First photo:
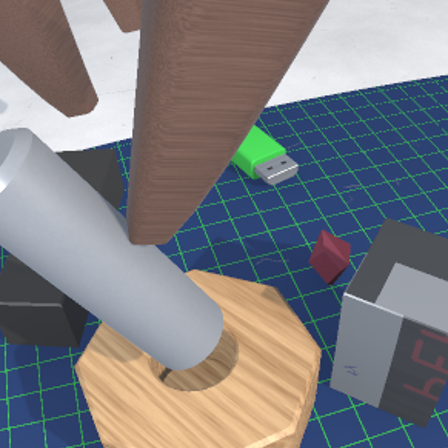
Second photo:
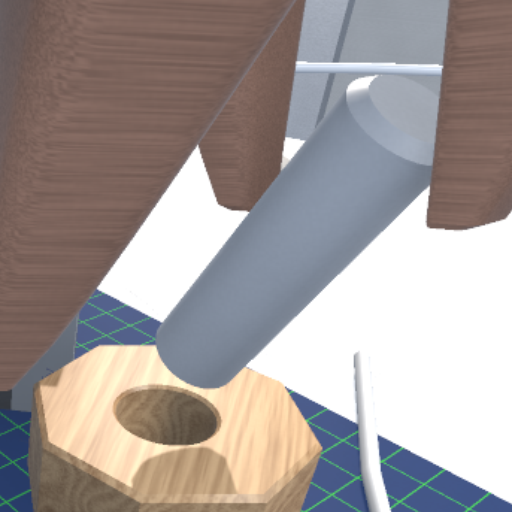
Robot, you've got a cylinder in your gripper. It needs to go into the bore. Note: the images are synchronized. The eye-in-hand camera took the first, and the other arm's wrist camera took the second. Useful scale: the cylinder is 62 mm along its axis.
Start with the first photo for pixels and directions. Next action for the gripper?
Tilt the cylinder's rear end 27° right, pivoting on its bottom. Shift the cylinder 4.7 mm away from the camera. Then guide it straight in.
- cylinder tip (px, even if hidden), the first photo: (193, 336)
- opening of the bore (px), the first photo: (192, 352)
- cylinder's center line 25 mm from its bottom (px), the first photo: (122, 278)
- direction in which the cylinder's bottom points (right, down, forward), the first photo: [0.59, 0.52, 0.62]
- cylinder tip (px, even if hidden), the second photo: (191, 356)
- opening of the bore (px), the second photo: (166, 413)
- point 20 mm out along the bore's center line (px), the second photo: (183, 329)
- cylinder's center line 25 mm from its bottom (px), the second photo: (261, 278)
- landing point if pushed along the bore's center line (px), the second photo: (181, 405)
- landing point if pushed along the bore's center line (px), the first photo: (198, 367)
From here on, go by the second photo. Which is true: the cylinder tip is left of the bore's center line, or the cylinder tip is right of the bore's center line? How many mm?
2.6 mm right
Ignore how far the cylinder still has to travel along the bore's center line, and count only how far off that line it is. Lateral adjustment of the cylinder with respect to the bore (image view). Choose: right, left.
Left
